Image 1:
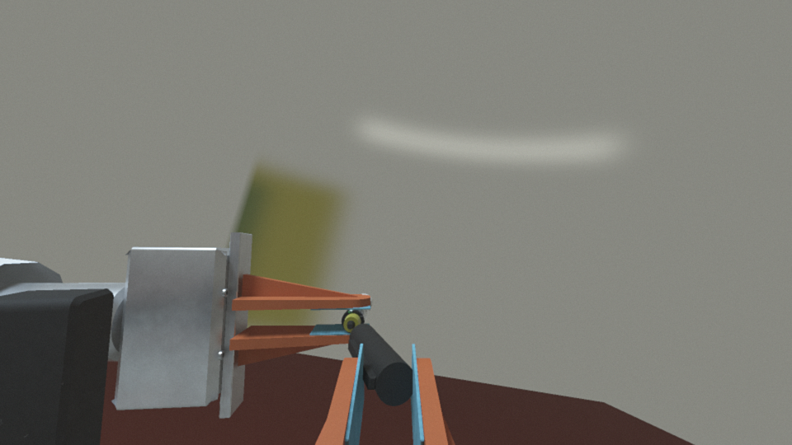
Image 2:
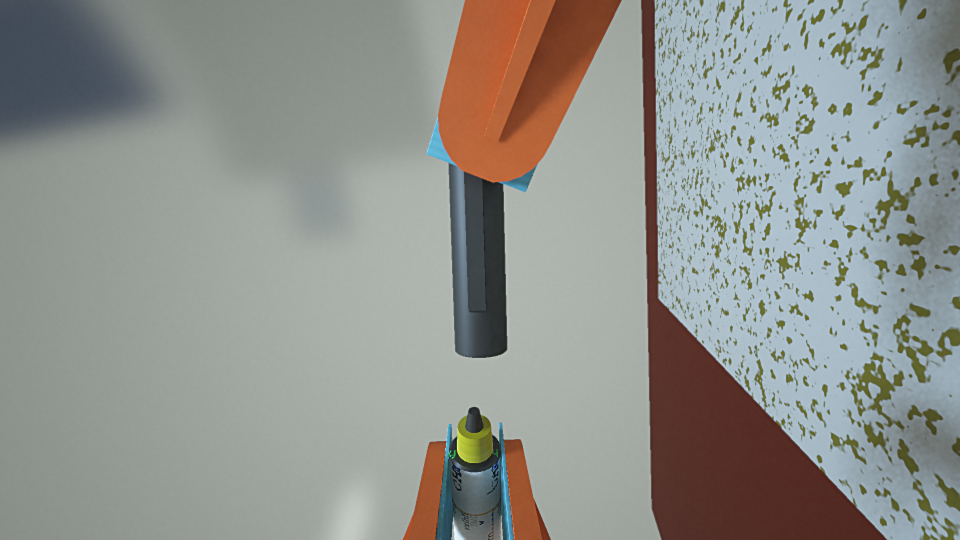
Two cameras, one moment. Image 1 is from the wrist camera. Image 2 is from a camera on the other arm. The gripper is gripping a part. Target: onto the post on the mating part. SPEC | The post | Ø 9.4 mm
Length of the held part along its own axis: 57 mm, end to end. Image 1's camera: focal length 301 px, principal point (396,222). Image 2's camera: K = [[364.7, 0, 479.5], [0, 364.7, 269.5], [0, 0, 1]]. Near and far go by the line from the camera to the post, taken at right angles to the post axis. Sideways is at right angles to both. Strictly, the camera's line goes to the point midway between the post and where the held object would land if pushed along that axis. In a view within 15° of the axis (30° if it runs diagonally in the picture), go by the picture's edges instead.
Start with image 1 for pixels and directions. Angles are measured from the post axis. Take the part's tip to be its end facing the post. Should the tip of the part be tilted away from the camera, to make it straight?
No

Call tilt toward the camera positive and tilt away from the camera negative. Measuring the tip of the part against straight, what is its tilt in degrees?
-8°

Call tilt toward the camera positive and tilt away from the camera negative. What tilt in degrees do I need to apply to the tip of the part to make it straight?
+8°

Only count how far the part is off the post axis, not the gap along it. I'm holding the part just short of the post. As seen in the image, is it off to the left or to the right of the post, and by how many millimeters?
To the right, 8 mm

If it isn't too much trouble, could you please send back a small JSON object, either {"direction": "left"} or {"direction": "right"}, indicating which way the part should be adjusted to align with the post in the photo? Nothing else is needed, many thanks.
{"direction": "left"}

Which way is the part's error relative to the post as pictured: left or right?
Right

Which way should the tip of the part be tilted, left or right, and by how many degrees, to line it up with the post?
Right, 15 degrees
